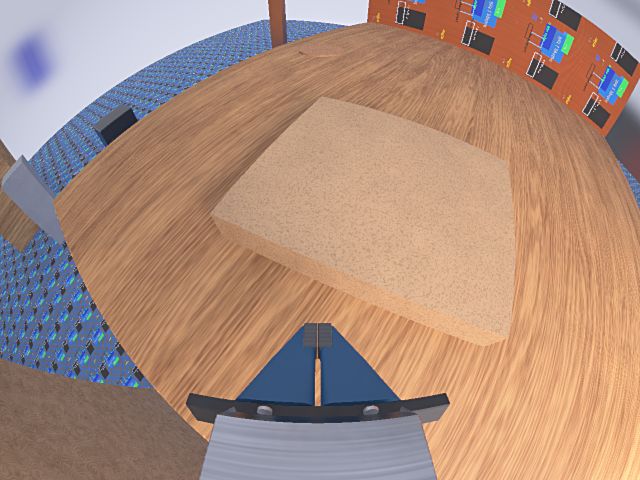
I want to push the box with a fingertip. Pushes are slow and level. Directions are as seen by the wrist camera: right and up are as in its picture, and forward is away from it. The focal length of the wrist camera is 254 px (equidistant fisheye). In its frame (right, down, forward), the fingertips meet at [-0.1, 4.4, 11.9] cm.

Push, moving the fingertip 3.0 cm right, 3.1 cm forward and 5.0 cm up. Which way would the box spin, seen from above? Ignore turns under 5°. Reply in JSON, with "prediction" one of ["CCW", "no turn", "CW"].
{"prediction": "no turn"}

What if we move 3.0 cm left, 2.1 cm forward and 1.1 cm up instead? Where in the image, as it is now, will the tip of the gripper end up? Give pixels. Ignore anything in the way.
[265, 297]
